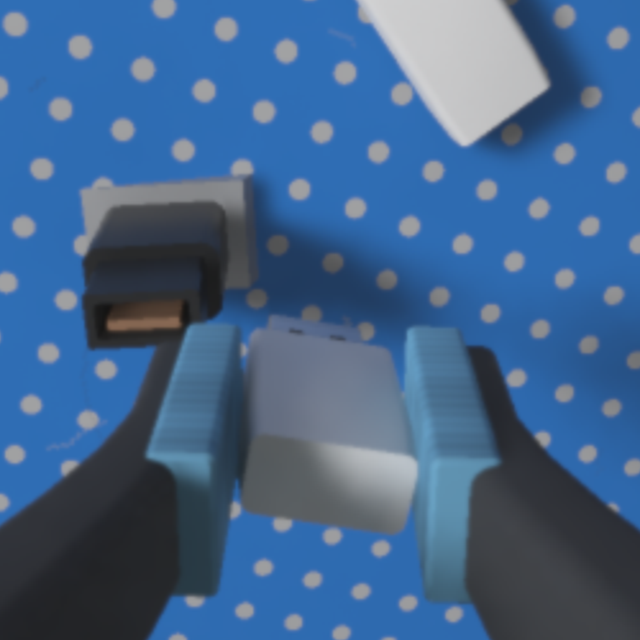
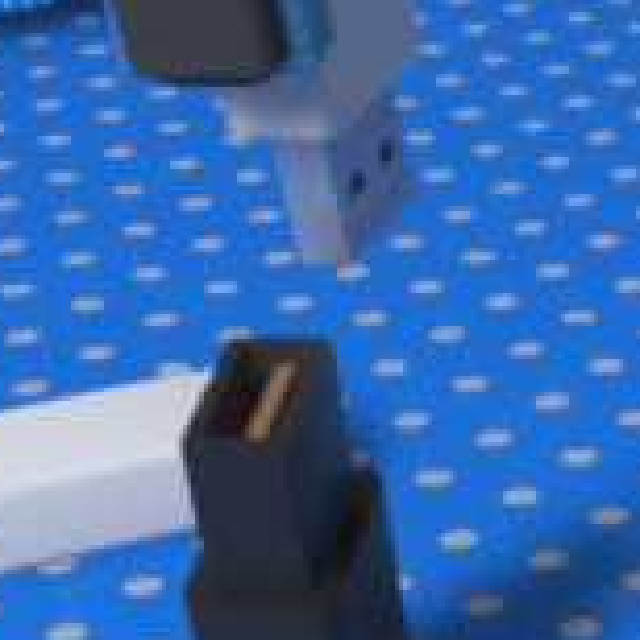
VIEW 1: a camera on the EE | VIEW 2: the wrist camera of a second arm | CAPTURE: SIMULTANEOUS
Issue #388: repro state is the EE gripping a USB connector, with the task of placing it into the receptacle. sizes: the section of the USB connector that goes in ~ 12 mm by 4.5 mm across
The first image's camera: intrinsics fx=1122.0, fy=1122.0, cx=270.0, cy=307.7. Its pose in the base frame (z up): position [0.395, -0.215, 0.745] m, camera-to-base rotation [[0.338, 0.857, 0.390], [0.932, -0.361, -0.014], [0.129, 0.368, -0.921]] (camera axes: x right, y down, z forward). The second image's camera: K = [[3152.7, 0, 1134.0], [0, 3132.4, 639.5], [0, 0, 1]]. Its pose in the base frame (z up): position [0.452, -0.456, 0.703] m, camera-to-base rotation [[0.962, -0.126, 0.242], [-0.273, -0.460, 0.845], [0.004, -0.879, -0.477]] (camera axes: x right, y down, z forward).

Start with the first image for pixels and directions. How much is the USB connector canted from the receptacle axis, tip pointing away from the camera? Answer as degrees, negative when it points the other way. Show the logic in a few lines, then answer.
Tip at (312, 336)
30 mm back along its center line: (323, 434)
If it were straight, that would be at (319, 450)
The difference has a component of 15.8 px nearer to the camera
At about 8.34 px/mm, that's 15.8 / 8.34 = 1.9 mm
Its back end leans asin(1.9 / 30) = 4° that way, so its tip points further from the camera
Answer: 4

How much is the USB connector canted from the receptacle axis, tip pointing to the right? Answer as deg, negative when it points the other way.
0

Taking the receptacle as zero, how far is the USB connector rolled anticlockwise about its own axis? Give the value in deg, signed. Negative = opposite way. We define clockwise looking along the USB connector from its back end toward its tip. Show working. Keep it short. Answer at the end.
Across its tip, its midline runs from (267, 329) to (357, 343)
Matched to the receptacle, that would run from (266, 339) to (357, 334)
So it's rolled about 13° clockwise
Answer: -13

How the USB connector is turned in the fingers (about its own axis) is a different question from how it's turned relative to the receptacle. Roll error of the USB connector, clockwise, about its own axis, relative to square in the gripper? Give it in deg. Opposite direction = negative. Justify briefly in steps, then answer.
Across its tip, its midline runs from (267, 329) to (357, 343)
Square in the fingers, that would run from (266, 336) to (357, 336)
So it's rolled about 10° clockwise
Answer: 10
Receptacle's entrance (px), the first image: (142, 320)
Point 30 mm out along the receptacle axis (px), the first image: (110, 429)
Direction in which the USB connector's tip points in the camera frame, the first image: [0.00, -0.32, 0.95]
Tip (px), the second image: (359, 230)
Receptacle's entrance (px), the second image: (257, 390)
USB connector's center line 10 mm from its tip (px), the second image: (333, 116)
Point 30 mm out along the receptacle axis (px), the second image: (185, 18)
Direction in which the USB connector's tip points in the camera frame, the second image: [0.06, 0.81, 0.58]
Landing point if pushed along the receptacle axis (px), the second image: (362, 243)
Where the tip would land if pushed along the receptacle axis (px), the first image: (311, 333)
